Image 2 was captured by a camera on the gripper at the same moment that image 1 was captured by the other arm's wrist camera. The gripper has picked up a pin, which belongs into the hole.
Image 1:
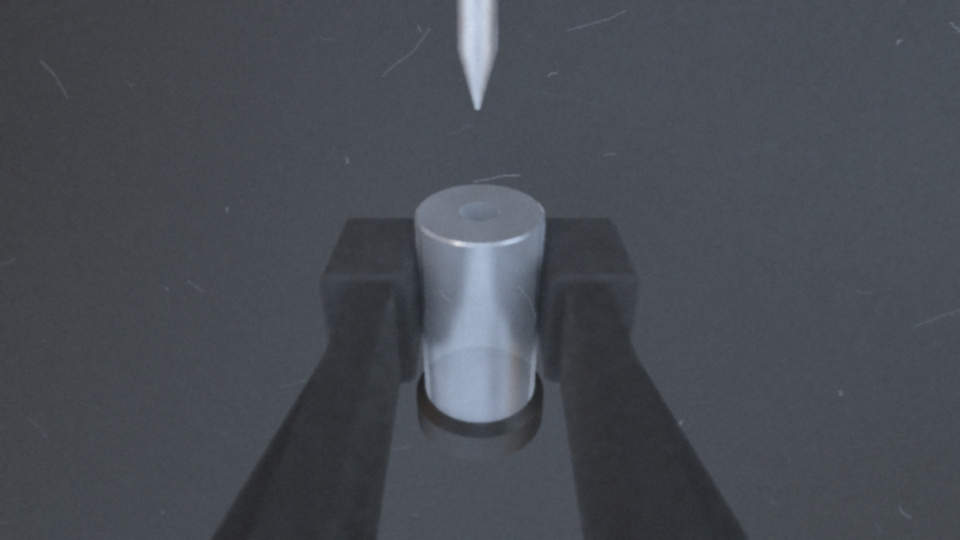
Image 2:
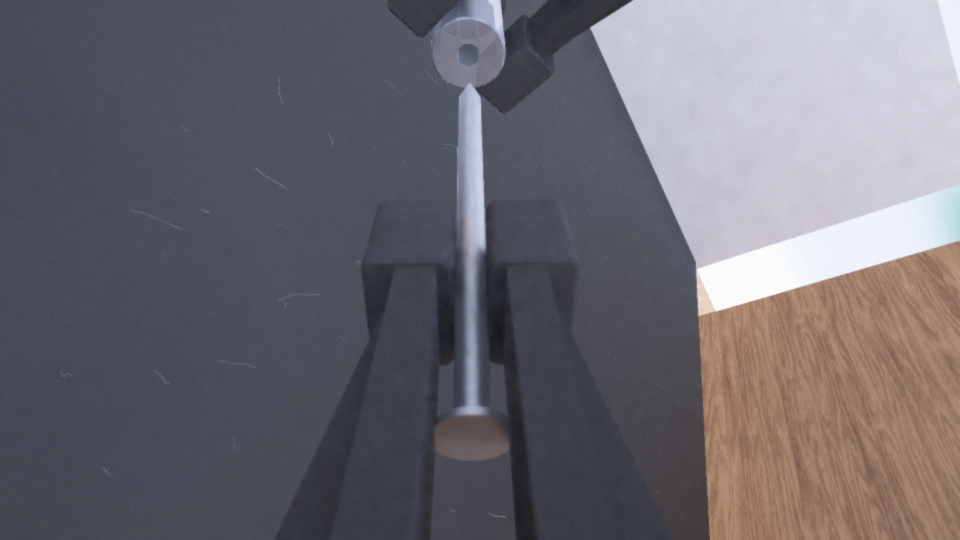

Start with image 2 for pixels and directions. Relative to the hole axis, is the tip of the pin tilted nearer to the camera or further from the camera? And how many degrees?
0 deg
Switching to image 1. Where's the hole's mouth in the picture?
(480, 211)
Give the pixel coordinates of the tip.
(477, 108)
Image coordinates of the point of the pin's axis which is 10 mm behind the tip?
(477, 14)
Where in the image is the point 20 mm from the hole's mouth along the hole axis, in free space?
(480, 45)
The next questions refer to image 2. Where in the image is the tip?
(469, 84)
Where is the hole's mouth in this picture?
(468, 54)
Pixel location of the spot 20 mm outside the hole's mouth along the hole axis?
(468, 100)
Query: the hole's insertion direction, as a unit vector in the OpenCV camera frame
[-0.02, -0.69, 0.72]
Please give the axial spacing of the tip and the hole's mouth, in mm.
13 mm
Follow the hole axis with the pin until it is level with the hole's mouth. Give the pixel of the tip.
(469, 55)
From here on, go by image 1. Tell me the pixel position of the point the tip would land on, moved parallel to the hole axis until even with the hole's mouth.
(477, 211)
